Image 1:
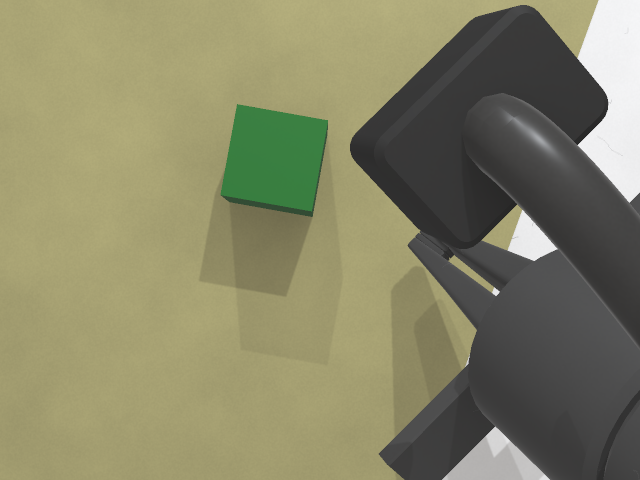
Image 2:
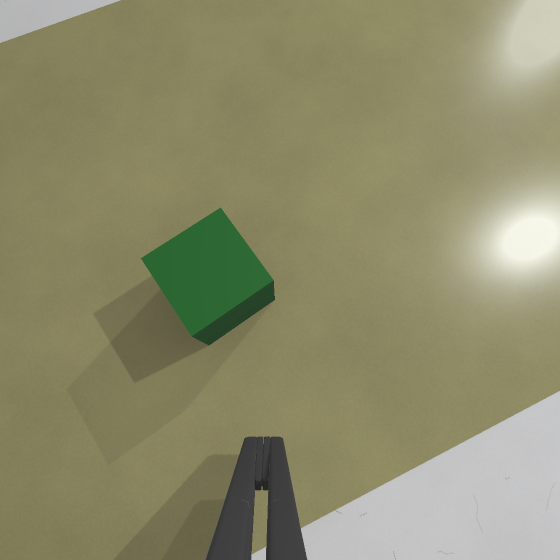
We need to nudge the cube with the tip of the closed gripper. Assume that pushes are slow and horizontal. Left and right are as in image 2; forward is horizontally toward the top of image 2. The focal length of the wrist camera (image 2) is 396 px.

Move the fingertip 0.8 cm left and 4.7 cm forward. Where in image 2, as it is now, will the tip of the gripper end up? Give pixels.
(243, 298)

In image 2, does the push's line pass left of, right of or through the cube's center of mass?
Right of it

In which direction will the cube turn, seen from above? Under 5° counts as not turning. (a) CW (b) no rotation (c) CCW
c

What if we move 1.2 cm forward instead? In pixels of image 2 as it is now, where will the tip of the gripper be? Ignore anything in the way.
(264, 401)
